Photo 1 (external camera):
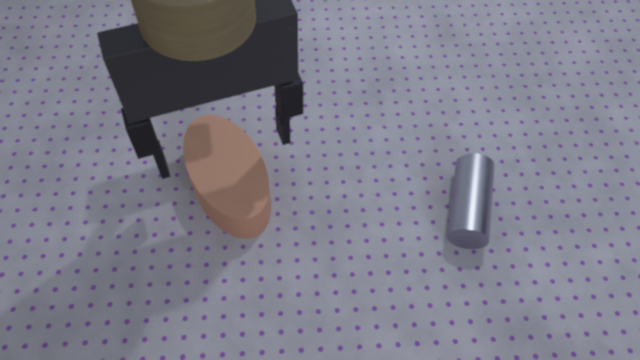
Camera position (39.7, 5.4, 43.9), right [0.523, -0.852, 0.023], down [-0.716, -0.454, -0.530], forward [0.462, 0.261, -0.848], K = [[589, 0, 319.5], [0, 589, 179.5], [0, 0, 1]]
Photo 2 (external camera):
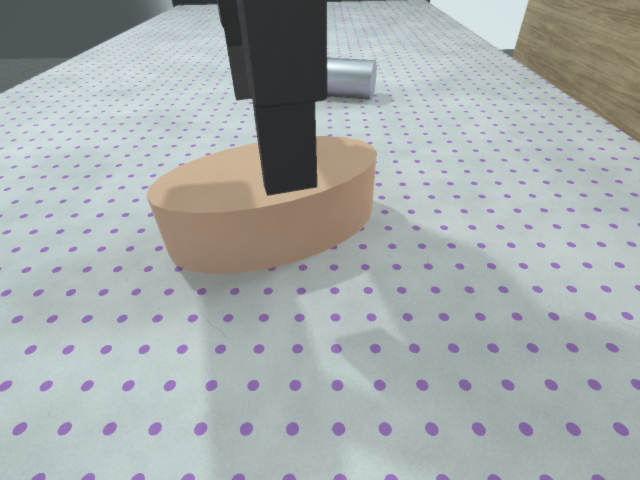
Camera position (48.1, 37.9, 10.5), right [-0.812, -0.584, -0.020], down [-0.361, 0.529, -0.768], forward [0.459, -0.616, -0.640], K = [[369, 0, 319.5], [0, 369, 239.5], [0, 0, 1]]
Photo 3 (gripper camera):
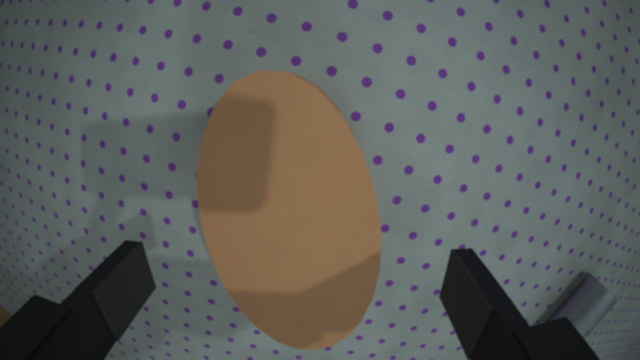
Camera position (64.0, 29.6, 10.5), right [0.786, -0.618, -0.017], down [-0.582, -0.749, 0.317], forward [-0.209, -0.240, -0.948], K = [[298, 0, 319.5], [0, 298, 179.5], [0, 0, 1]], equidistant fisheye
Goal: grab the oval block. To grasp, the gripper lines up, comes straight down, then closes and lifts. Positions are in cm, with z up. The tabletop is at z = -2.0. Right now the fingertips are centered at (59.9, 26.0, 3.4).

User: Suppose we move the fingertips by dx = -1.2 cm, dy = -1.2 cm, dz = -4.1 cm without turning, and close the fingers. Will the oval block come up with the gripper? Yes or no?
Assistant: Yes

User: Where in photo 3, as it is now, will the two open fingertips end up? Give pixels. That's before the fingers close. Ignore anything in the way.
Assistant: (196, 246) and (403, 250)

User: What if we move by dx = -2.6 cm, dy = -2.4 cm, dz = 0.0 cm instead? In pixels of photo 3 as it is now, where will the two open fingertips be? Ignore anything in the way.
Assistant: (162, 334) and (407, 348)

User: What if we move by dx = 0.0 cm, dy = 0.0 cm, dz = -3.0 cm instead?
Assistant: (184, 225) and (419, 229)
